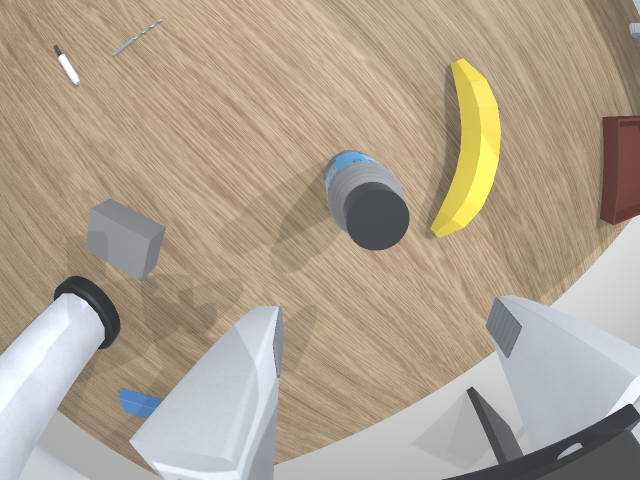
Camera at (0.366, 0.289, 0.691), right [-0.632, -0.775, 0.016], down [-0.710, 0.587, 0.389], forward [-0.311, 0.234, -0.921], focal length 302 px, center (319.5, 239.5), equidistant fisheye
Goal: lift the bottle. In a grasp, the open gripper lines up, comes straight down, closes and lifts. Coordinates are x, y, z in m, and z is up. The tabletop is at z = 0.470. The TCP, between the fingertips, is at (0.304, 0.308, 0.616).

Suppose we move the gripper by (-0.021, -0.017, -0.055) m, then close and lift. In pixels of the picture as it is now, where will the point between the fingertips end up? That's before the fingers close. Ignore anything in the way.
(420, 258)

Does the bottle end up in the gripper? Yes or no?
No

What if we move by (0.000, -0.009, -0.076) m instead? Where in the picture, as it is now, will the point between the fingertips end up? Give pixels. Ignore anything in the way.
(375, 223)

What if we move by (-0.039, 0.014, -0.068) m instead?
(384, 301)

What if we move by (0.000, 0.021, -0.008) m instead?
(340, 336)

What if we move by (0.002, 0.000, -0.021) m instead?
(380, 283)
